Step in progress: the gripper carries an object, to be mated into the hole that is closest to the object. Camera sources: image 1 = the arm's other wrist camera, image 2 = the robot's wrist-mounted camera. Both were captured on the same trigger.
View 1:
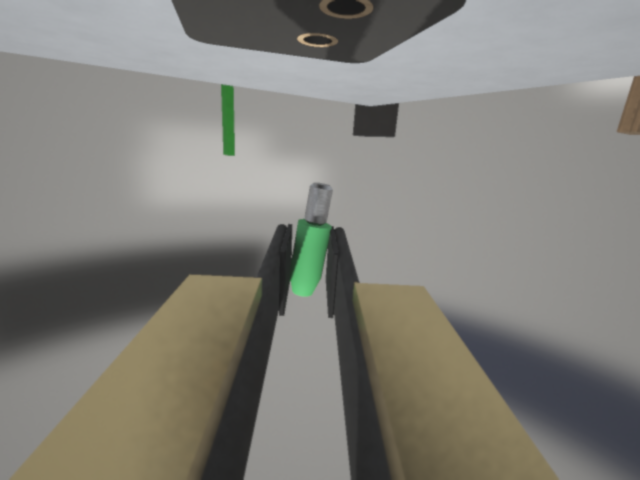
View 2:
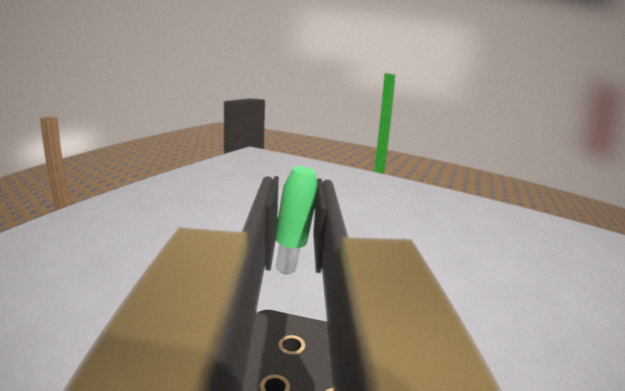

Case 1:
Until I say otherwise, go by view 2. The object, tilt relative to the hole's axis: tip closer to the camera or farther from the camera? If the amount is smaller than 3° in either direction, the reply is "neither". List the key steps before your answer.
Tip at x=285, y=270
30 mm back along its center line: x=298, y=199
If it were straight, that would be at x=287, y=198
The difference has a component of 0.3 px closer to the camera
At about 1.11 px/mm, that's 0.3 / 1.11 = 0.3 mm
Its rear end leans asin(0.3 / 30) = 1° that way, so its tip points farther from the camera
=> neither
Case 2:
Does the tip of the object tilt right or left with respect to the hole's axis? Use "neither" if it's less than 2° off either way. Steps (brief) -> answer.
Tip at x=285, y=270
30 mm back along its center line: x=298, y=199
If it were straight, that would be at x=287, y=198
The difference has a component of 11.0 px right
At about 2.91 px/mm, that's 11.0 / 2.91 = 3.8 mm
Its rear end leans asin(3.8 / 30) = 7° that way, so its tip points left
=> left
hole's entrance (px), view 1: x=317, y=40
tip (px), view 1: x=322, y=184
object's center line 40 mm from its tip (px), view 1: x=302, y=289
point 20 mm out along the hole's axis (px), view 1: x=314, y=112
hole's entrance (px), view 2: x=291, y=344
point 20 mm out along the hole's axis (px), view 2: x=293, y=313
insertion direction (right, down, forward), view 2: [-0.06, 0.93, 0.36]
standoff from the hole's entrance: 42.5 mm
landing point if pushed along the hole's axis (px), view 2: x=283, y=344
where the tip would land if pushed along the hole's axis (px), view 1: x=330, y=41
